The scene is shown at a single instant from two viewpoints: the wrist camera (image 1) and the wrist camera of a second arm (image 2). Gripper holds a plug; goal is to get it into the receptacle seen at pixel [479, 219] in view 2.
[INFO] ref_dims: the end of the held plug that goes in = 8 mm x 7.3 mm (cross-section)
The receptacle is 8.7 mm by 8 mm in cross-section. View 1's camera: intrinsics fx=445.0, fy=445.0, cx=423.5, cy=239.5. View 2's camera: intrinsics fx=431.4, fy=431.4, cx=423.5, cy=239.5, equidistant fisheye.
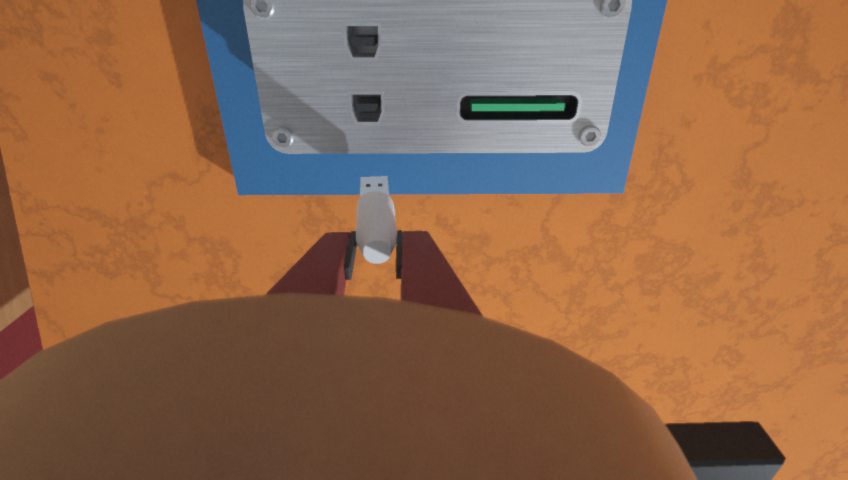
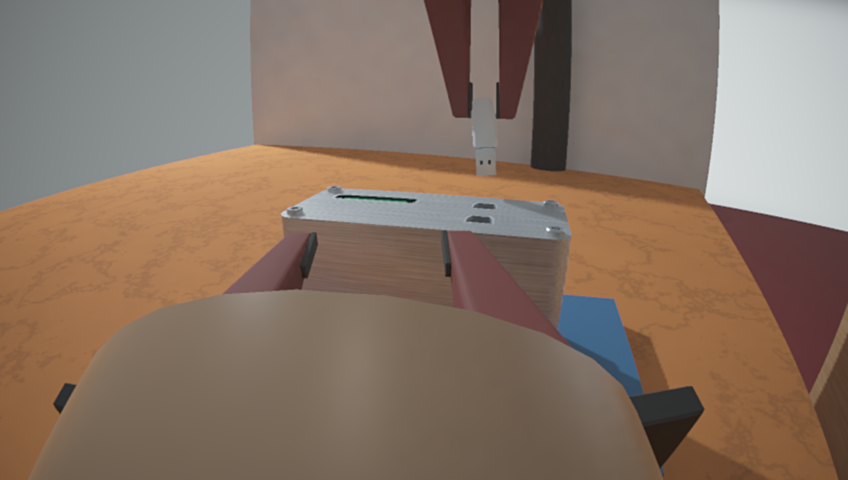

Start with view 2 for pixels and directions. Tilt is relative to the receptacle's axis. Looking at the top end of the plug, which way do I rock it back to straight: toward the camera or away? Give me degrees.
Toward the camera, 7°

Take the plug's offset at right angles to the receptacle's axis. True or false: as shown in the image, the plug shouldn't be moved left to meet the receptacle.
False

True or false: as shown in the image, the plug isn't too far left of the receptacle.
True

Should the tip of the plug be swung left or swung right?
It should be swung left.

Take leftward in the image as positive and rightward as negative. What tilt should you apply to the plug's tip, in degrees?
5°

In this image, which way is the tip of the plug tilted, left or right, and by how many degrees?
Right, 5 degrees

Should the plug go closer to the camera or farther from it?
Closer
